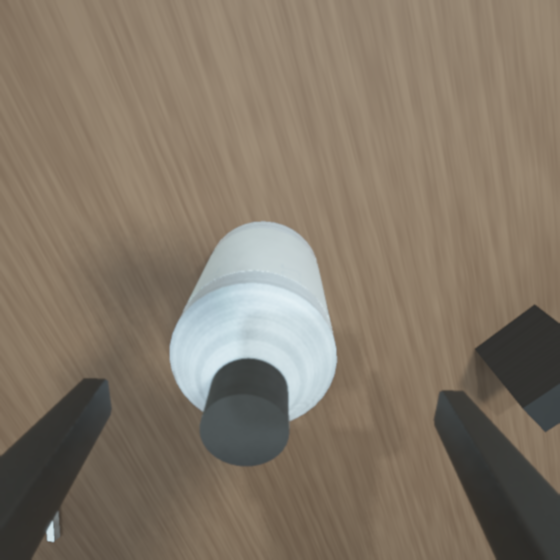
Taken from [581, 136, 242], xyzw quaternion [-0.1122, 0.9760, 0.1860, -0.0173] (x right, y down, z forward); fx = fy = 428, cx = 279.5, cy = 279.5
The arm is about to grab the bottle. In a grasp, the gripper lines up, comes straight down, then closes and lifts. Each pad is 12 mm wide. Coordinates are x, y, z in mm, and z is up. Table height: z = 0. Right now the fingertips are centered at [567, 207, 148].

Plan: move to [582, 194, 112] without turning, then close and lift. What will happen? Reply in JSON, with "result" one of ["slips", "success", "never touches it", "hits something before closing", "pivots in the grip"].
{"result": "never touches it"}
